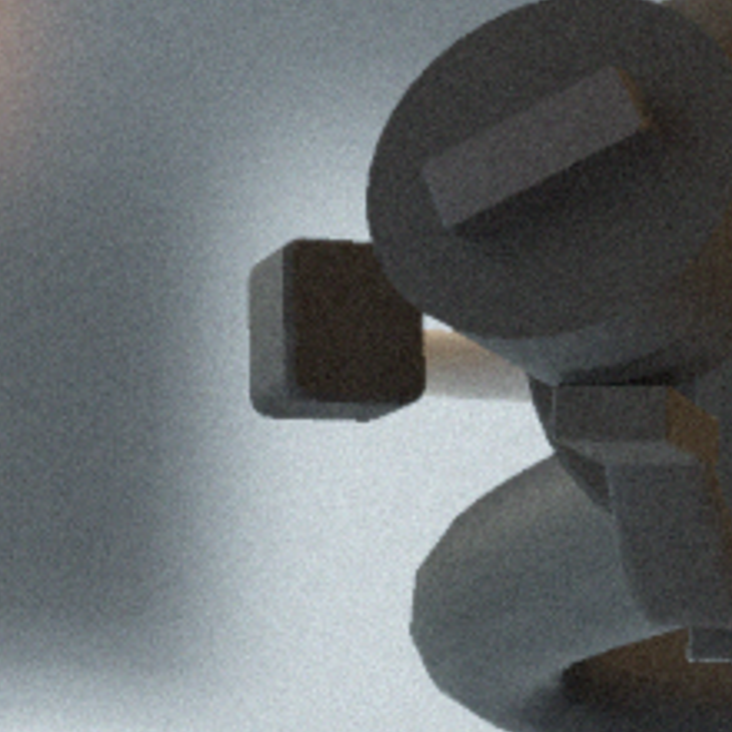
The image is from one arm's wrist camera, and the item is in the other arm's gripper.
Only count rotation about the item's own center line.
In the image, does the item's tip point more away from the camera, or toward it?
toward

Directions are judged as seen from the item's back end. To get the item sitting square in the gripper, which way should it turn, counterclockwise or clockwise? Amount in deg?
26 degrees counterclockwise

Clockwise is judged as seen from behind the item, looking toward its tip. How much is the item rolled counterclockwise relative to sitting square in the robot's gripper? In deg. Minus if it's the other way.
-26
